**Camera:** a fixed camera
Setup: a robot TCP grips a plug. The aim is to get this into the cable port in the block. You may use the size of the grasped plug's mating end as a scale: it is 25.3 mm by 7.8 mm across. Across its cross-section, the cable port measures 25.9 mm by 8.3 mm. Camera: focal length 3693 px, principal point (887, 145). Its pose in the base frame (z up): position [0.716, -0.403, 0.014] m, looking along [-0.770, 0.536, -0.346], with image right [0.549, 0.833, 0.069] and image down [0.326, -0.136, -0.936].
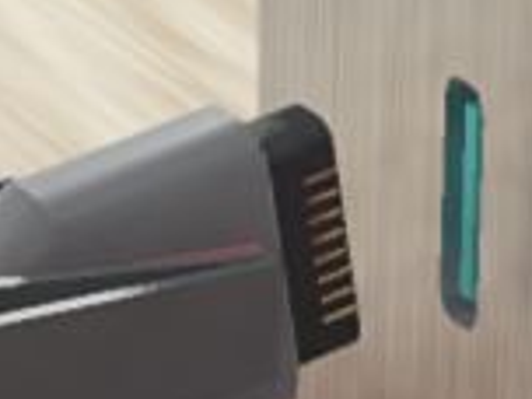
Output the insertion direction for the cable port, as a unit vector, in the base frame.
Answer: [0.00, 1.00, 0.00]
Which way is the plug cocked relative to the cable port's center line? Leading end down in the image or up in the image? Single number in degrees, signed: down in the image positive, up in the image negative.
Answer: -12
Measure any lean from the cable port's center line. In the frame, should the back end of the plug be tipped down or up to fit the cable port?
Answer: up
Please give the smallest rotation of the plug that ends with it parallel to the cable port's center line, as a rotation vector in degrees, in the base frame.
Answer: [-11, 0, -7]
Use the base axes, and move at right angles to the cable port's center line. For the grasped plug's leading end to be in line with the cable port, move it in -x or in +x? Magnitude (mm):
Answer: +x, 0.2 mm
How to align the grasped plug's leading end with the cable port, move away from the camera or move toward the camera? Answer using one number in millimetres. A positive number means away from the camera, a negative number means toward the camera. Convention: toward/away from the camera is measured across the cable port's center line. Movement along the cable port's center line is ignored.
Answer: -0.1
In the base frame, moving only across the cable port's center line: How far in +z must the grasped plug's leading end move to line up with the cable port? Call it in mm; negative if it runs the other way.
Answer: -0.2
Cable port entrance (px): (461, 204)
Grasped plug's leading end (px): (327, 223)
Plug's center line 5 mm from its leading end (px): (283, 241)
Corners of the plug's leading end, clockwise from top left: (288, 94), (332, 121), (365, 349), (322, 320)
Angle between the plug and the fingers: 13°
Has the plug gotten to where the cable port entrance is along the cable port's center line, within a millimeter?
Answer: No
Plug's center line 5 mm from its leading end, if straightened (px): (279, 231)
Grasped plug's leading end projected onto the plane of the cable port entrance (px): (460, 201)
